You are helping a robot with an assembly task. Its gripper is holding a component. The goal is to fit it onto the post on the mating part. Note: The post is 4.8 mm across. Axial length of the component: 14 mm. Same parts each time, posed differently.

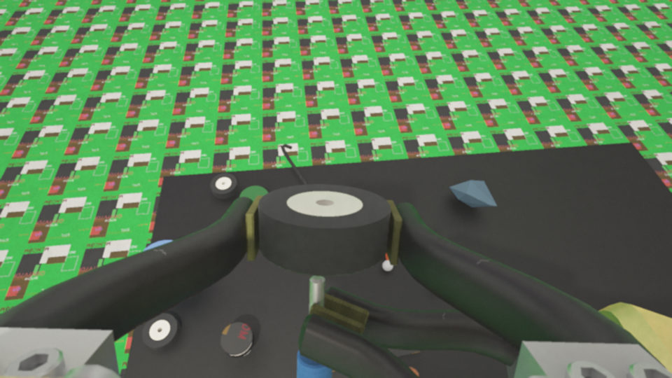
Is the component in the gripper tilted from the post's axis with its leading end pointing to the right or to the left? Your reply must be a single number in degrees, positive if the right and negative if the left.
0

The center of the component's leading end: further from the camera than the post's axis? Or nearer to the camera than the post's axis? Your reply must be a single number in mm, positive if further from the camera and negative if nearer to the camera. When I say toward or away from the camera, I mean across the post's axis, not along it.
0.9
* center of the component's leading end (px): (323, 245)
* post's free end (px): (317, 277)
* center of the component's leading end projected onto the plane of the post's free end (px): (322, 275)
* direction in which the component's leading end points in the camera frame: [-0.04, 0.95, 0.30]

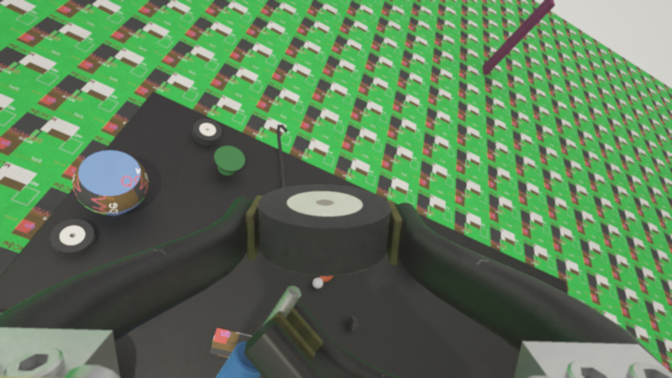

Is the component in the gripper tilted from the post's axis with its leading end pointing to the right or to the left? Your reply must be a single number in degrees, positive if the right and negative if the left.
29

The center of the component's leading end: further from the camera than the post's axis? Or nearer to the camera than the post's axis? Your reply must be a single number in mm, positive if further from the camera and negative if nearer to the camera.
3.3
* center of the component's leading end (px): (323, 245)
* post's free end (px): (295, 289)
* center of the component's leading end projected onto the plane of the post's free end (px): (297, 284)
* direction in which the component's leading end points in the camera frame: [-0.04, 0.95, 0.30]

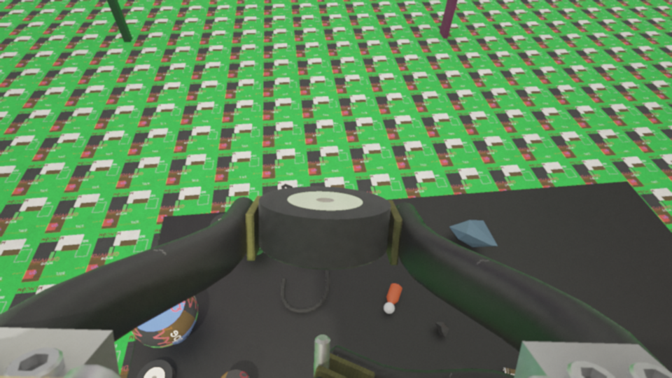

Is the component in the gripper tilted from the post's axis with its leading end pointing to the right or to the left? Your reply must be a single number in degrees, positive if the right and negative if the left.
0

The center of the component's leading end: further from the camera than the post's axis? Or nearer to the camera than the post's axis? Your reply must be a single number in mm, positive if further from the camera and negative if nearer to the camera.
4.0
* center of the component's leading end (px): (323, 243)
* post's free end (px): (322, 337)
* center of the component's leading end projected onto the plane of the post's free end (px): (320, 330)
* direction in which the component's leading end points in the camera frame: [-0.05, 0.98, 0.22]

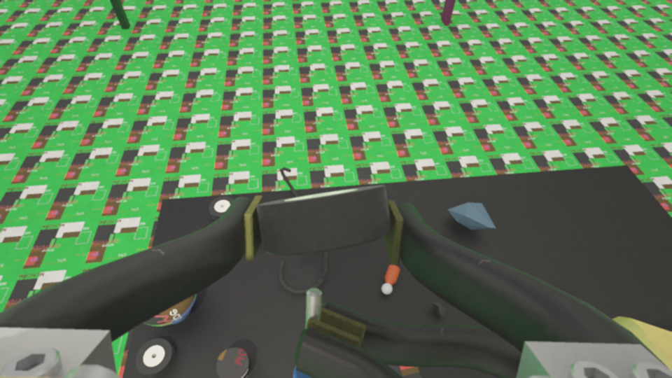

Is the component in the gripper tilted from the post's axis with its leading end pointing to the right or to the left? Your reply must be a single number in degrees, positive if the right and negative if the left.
11
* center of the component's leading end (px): (328, 240)
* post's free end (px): (314, 290)
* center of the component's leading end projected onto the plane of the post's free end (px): (326, 290)
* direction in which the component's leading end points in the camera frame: [0.15, 0.99, 0.03]

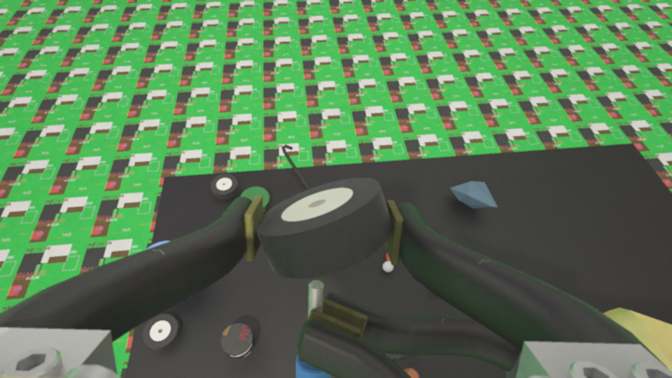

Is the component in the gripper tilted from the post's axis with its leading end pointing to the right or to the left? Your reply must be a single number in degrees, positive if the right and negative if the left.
21

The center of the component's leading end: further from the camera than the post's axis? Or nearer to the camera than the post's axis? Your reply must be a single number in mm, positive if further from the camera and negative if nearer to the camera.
1.1
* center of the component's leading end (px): (331, 244)
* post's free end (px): (316, 282)
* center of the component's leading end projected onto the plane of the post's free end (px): (330, 281)
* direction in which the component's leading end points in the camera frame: [0.32, 0.91, 0.27]

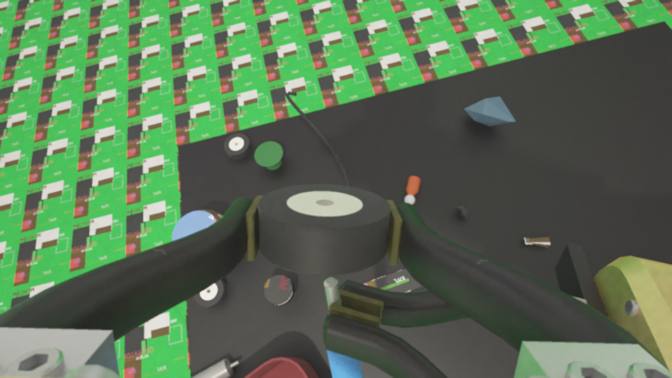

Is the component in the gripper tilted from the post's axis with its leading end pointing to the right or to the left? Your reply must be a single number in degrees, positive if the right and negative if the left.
-11

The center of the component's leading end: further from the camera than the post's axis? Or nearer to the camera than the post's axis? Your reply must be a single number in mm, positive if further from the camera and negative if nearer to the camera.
-2.2
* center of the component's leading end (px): (323, 245)
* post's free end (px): (330, 280)
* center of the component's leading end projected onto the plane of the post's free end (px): (330, 285)
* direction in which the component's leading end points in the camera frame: [-0.04, 0.95, 0.30]

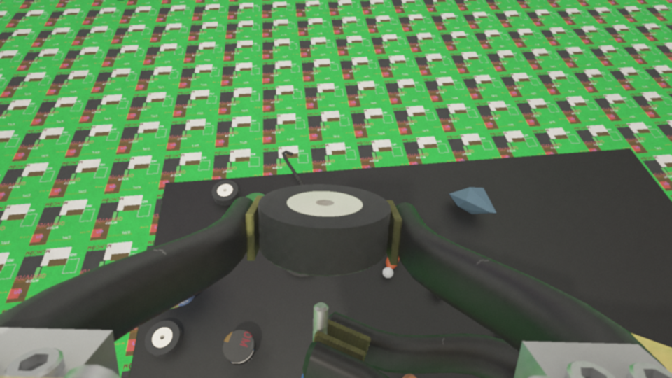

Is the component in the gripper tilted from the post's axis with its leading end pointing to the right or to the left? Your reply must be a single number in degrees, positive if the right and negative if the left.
0

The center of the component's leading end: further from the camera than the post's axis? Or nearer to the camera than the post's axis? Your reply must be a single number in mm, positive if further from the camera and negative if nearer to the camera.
0.0
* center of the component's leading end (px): (323, 245)
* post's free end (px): (321, 305)
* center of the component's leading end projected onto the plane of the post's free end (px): (321, 305)
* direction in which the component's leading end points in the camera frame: [-0.04, 0.95, 0.30]

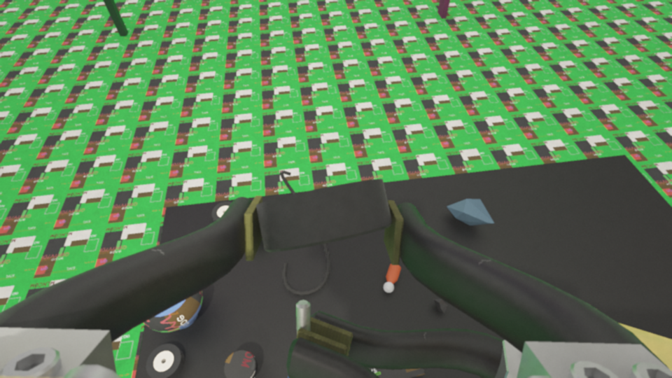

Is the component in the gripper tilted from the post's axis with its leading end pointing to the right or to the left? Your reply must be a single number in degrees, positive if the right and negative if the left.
11

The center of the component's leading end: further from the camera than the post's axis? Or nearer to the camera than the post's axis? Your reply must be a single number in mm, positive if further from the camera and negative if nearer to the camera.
-7.6
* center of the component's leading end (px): (329, 237)
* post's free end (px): (303, 302)
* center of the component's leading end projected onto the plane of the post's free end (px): (329, 314)
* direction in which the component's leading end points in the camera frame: [0.20, 0.98, -0.06]
